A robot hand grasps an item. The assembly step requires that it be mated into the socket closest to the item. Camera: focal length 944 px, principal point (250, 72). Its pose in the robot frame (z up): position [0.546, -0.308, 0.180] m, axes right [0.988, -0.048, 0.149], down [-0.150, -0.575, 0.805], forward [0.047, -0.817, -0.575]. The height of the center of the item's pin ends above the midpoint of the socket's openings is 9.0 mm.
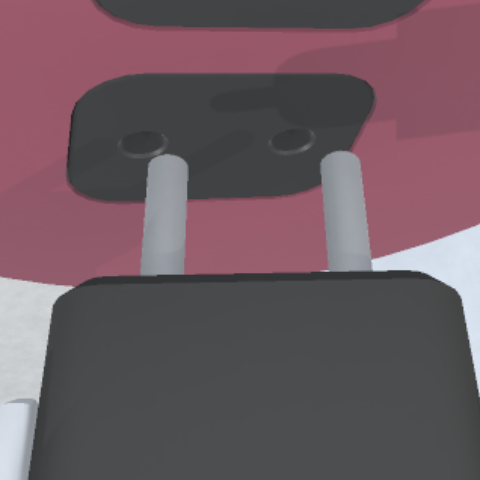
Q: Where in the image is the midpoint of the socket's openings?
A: (218, 143)
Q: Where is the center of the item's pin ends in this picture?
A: (254, 161)
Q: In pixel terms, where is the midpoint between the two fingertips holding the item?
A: (259, 419)
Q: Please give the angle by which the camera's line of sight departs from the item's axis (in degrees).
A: 53
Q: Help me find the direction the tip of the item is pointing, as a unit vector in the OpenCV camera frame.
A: [-0.01, -0.73, 0.68]
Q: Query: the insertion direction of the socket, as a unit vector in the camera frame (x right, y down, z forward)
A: [-0.15, -0.80, 0.57]
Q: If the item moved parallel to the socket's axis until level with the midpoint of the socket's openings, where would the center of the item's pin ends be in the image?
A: (242, 95)
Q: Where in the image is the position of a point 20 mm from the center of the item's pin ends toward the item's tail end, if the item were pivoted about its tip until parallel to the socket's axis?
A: (284, 335)
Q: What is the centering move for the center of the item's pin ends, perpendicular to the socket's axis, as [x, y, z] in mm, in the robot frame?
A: [-3.5, -9.9, 0.0]
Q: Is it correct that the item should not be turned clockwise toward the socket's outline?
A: No
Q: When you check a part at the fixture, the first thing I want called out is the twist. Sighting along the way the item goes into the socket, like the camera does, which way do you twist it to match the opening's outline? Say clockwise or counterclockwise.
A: clockwise
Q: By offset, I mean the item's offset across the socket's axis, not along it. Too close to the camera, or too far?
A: Too close.
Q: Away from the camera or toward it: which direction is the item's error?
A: Toward the camera.
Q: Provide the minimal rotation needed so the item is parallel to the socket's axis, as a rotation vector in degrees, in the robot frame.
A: [8, 7, 0]
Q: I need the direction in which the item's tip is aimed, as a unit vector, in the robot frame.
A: [0.13, -0.13, -0.98]
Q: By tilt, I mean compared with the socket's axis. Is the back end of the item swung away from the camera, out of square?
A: No
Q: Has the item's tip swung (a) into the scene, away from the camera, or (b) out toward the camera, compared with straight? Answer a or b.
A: a
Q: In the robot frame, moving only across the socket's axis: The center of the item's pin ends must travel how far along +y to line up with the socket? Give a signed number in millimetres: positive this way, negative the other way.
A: -10
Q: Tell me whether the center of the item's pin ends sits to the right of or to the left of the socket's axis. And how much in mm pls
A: 4 mm right
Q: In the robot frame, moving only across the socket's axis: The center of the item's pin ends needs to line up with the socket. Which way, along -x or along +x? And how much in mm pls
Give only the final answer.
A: 4 mm -x
